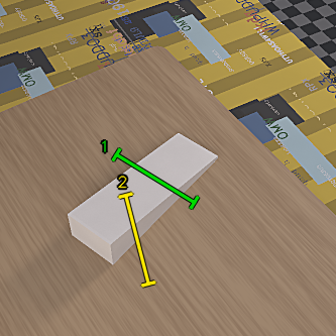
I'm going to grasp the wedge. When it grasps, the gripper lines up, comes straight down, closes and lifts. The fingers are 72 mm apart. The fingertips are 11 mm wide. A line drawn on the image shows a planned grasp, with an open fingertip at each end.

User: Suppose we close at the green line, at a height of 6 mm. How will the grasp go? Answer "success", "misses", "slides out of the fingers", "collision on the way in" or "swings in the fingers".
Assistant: success
